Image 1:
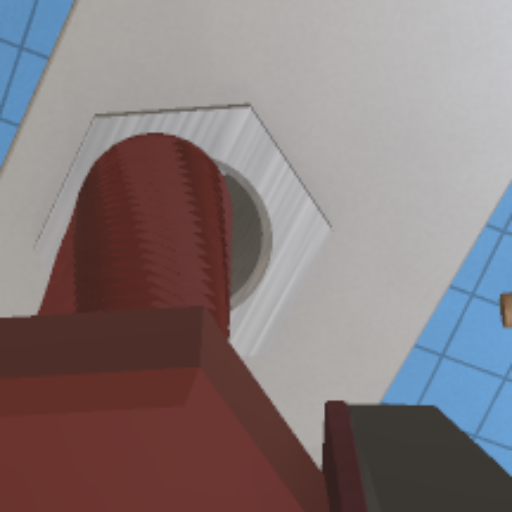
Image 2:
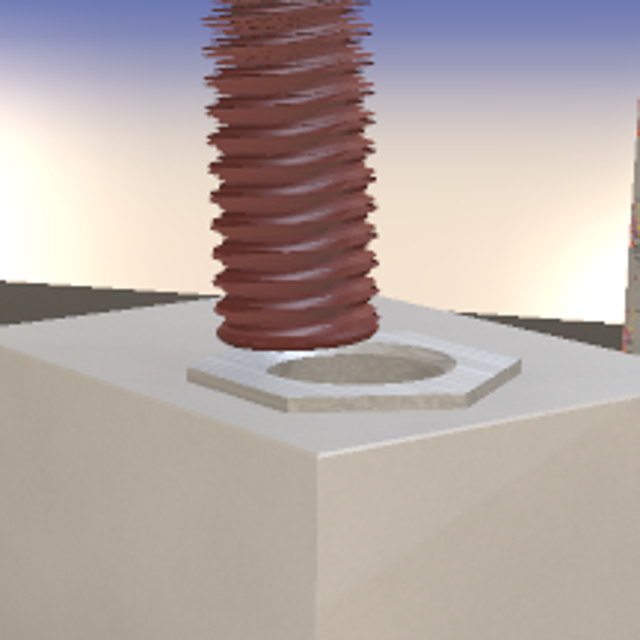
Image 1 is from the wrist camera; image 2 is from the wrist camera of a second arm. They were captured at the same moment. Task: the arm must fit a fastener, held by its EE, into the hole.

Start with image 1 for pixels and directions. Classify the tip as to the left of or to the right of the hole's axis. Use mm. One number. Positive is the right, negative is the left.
-3.8

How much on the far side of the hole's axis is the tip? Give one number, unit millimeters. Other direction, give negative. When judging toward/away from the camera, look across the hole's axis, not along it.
-5.7

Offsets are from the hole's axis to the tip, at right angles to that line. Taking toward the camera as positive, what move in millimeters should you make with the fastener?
-5.7 mm

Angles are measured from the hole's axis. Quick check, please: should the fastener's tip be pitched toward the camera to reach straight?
Yes

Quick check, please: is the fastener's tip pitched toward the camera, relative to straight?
No
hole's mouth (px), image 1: (182,240)
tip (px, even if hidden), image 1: (155,205)
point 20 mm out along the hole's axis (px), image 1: (179,295)
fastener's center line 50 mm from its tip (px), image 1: (132,341)
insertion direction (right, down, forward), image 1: [0.00, -0.45, 0.89]
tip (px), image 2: (297,335)
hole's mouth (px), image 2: (355,362)
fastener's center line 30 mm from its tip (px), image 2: (288,70)
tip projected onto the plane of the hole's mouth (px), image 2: (297,362)
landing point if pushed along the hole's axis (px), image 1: (156,197)

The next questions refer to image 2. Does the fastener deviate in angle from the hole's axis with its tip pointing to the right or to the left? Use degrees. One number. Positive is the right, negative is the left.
2
